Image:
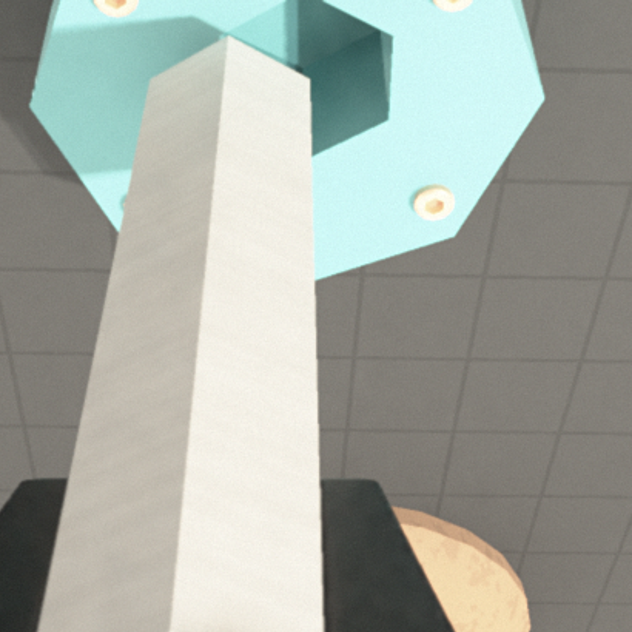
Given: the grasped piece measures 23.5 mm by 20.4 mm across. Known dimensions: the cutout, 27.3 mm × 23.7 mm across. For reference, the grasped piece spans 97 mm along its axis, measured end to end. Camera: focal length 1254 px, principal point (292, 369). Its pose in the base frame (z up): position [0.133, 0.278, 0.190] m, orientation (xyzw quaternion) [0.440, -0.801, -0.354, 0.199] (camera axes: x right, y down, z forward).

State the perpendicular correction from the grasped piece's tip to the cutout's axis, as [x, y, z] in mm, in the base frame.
[-5.3, -8.1, 0.0]
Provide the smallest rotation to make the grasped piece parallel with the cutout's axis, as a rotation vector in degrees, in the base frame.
[-5, -8, 0]
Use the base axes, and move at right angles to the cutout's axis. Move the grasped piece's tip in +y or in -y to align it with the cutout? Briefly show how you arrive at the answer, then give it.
Move right ≈ 9.7 mm, along [-0.55, -0.83, 0.00]
Move away from the camera ≈ 0.0 mm, along [-0.83, 0.55, 0.00]
y: 9.7 × -0.83 + 0.0 × 0.55 = -8.1 mm
Final answer: -y
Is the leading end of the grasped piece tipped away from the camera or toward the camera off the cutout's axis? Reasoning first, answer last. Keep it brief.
If it were straight, the grasped piece would be seen about 37° from end-on
It's seen about 27° from end-on
Its tail end leans 37 - 27 = 10° toward the camera, so its leading end points away from the camera
Final answer: away
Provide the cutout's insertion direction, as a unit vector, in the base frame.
[0.00, 0.00, -1.00]
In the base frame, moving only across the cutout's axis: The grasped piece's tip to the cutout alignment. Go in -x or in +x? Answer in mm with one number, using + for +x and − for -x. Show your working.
Move right ≈ 9.7 mm, along [-0.55, -0.83, 0.00]
Move away from the camera ≈ 0.0 mm, along [-0.83, 0.55, 0.00]
x: 9.7 × -0.55 + 0.0 × -0.83 = -5.3 mm
Final answer: -5.3
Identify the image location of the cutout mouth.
(304, 80)
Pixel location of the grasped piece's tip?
(231, 116)
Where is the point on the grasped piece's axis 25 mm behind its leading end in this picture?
(223, 216)
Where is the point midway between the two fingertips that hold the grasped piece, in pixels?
(201, 492)
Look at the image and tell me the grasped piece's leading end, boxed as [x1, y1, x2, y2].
[161, 46, 300, 182]
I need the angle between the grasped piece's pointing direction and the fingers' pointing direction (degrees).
0
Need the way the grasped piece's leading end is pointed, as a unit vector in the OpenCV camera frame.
[0.00, -0.62, 0.78]
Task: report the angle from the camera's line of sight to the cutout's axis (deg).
35
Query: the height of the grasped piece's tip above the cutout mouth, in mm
8.3
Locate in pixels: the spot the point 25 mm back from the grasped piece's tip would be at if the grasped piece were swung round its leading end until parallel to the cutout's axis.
(226, 245)
